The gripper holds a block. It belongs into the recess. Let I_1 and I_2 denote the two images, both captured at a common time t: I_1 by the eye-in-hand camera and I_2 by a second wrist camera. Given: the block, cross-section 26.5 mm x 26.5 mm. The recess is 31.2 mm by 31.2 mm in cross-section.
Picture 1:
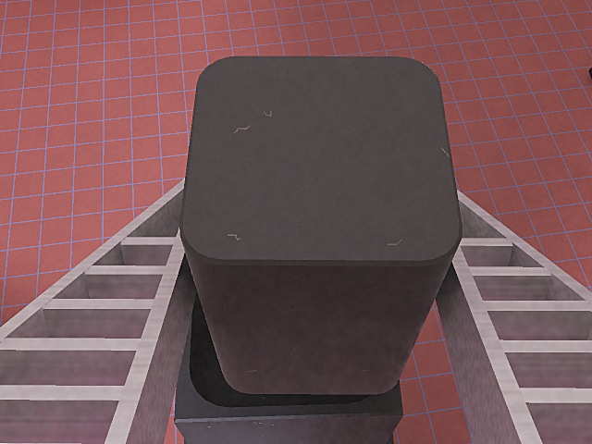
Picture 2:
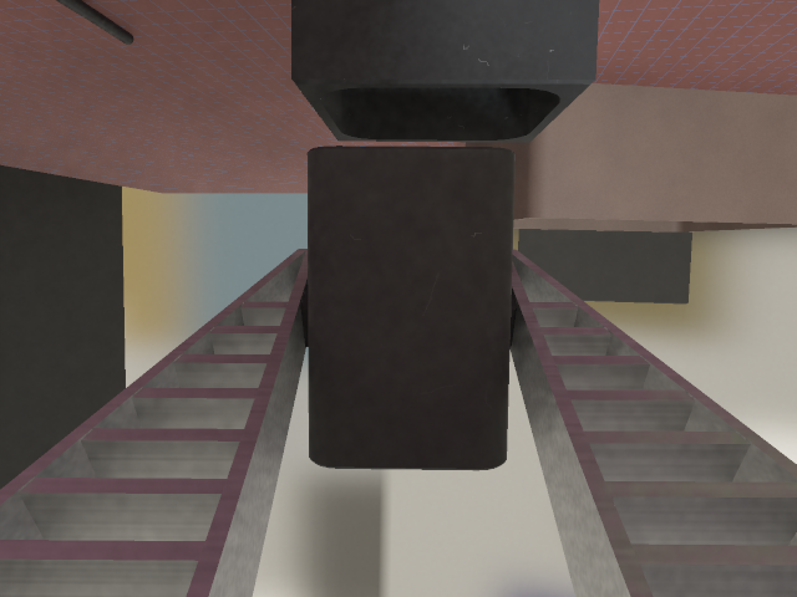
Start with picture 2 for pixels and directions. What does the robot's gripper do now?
Twist the block 2° anticlockwise, as seen from its back end. Move the block 4 mm to the right and 3 mm away from the viewer. Then slide it straight in.
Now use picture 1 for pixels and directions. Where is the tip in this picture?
(311, 310)
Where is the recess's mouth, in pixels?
(286, 311)
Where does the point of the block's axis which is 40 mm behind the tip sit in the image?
(319, 148)
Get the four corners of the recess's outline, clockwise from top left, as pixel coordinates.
(196, 232), (370, 227), (390, 402), (186, 408)
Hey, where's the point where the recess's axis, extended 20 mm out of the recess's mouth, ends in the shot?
(285, 254)
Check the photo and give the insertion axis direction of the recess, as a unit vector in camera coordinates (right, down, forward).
[-0.01, 0.52, 0.86]
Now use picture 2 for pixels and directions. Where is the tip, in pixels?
(409, 162)
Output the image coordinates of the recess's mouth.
(436, 119)
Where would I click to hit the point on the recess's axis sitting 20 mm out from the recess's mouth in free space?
(433, 254)
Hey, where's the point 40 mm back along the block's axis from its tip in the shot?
(406, 432)
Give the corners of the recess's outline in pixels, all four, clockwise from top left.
(310, 87), (573, 88), (522, 140), (345, 139)
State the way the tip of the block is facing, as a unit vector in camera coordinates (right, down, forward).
[0.01, -1.00, -0.09]
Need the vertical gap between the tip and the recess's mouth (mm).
7 mm
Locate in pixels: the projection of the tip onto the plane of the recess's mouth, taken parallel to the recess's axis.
(410, 114)
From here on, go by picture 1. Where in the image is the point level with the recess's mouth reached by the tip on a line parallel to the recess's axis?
(310, 326)
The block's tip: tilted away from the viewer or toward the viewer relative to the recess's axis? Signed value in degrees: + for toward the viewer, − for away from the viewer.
1
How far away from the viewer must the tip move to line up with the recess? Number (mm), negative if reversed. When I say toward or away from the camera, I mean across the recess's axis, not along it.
3
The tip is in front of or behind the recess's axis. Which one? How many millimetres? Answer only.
in front, 3 mm
